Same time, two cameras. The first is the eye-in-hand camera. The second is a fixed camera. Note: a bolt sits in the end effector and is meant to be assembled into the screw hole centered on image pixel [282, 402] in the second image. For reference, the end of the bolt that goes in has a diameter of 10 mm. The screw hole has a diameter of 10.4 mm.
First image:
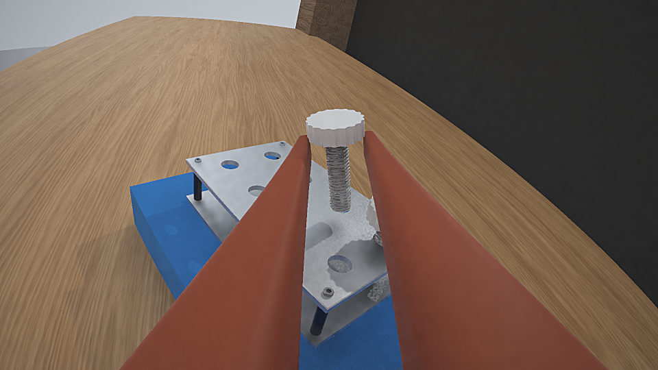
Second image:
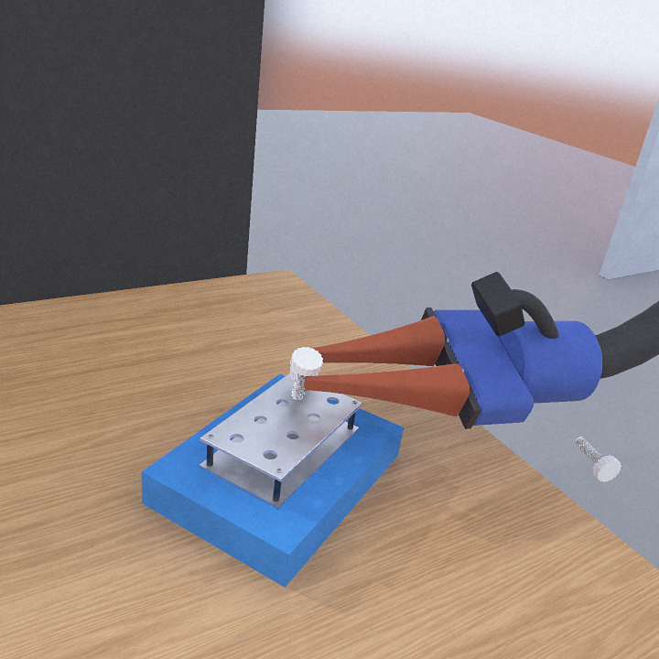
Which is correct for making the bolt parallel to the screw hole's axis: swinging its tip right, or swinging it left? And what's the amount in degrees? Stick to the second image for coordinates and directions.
6° right
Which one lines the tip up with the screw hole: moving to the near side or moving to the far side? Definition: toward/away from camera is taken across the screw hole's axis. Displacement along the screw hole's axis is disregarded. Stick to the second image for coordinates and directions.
near side
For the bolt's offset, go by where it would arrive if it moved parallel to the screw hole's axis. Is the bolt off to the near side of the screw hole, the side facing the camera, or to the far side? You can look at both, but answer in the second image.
far
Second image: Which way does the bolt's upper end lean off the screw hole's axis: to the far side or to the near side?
near side
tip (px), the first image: (340, 206)
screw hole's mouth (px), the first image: (339, 206)
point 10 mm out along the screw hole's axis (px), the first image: (344, 190)
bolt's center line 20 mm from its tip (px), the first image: (338, 169)
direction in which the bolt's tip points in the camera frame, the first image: [0.07, 0.85, 0.52]
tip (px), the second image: (297, 395)
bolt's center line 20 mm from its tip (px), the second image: (301, 379)
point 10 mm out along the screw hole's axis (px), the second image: (283, 392)
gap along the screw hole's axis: 7.3 mm
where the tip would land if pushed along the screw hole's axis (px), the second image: (296, 403)
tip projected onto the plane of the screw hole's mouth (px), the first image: (337, 219)
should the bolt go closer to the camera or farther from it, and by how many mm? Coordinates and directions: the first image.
farther from the camera, 11.2 mm
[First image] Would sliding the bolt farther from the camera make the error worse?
No
